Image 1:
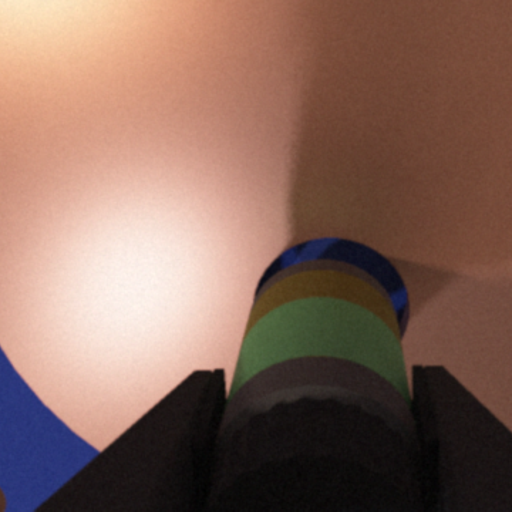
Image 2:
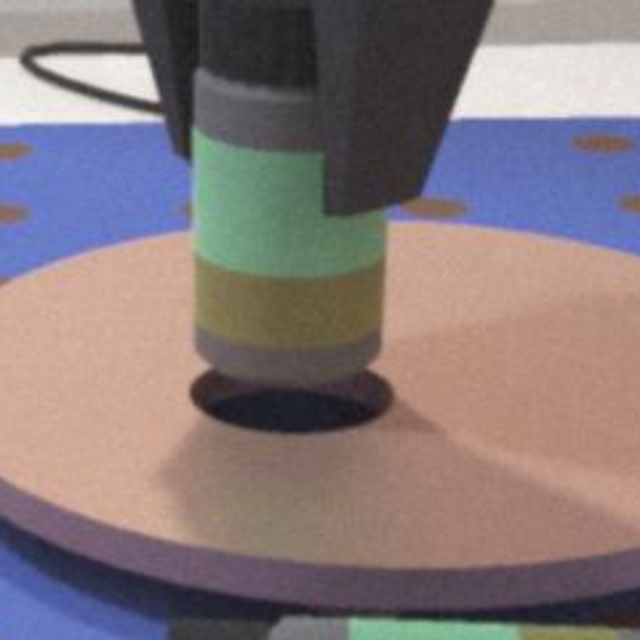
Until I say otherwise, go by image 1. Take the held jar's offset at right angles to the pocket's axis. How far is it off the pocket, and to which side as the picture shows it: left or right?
1.7 mm to the left
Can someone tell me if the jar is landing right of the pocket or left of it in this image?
It's landing left of it.
